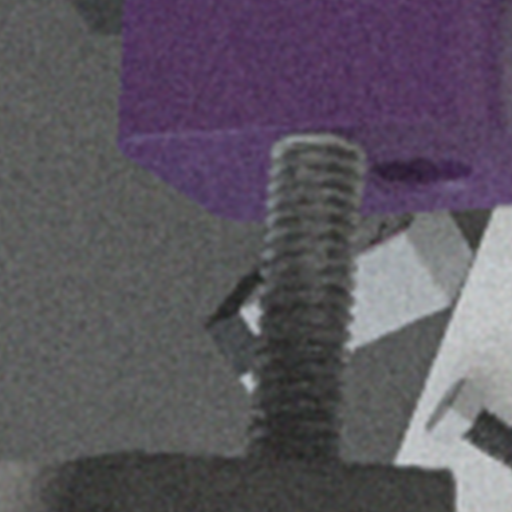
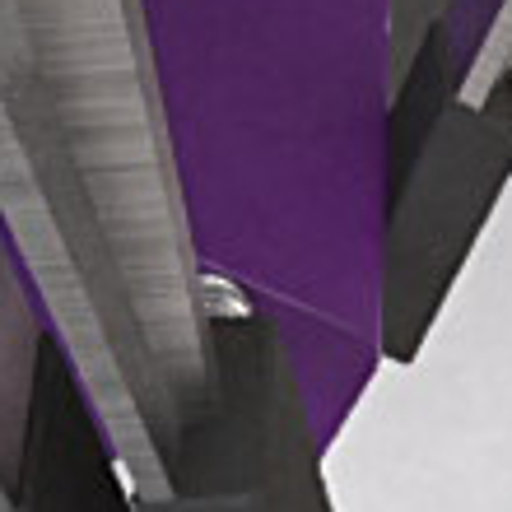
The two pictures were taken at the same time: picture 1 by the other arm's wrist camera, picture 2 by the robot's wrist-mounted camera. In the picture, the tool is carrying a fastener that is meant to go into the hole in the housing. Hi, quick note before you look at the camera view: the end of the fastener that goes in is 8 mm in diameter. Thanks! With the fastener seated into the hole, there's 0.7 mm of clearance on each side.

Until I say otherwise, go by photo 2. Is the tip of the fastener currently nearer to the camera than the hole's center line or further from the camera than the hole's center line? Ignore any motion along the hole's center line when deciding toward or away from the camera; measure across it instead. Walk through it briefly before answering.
Photo 2: tip at (210, 310), hole at (232, 411)
Photo 1: tip at (319, 149), hole at (421, 176)
Let g be the gap along the axis, d the offset away from photo 2's camera, and s the offset to the right in photo 2
s ≈ -2.7 mm
In photo 2 it looks -8.3 mm out along the axis: 0.71 g + 0.71 d + 0.01 s = -8.3
In photo 1 it looks -2.3 mm out along the axis: 0.95 g + 0.26 d - 0.15 s = -2.3
Solving: g = 0.5 mm, d = -12.1 mm
=> nearer
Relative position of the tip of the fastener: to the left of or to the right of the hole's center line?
left
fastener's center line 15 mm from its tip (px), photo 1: (306, 316)
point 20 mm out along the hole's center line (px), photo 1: (422, 388)
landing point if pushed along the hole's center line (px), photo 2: (210, 306)
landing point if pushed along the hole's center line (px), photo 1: (319, 144)
